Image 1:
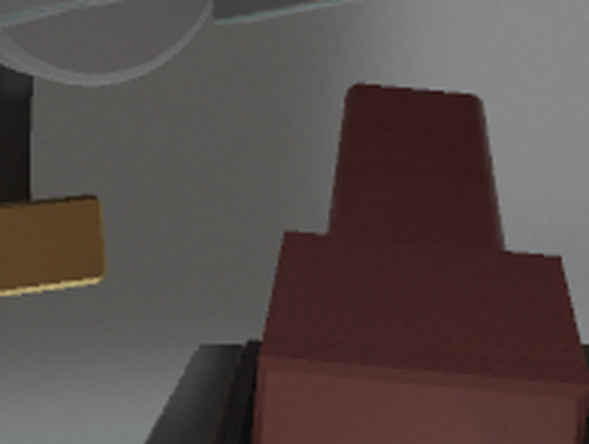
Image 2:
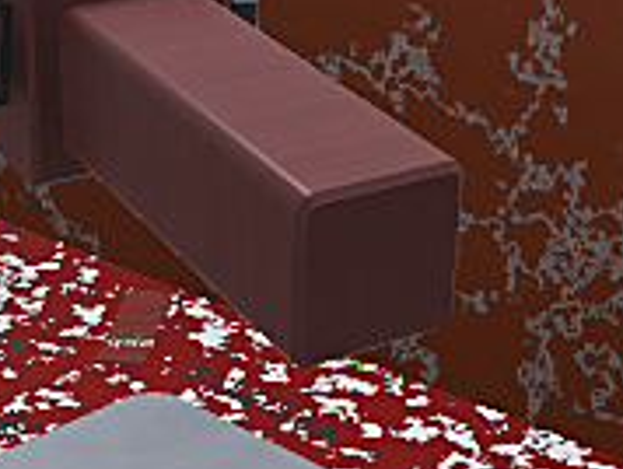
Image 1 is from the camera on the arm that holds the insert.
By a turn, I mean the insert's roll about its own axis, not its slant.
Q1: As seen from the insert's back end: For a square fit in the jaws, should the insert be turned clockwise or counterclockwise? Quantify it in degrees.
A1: 6 degrees counterclockwise
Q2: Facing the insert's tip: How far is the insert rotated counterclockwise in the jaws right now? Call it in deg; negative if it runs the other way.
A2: 6
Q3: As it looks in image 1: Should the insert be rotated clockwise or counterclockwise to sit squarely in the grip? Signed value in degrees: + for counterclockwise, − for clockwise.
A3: 6
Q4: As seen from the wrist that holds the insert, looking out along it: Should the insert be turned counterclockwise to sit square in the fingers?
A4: Yes
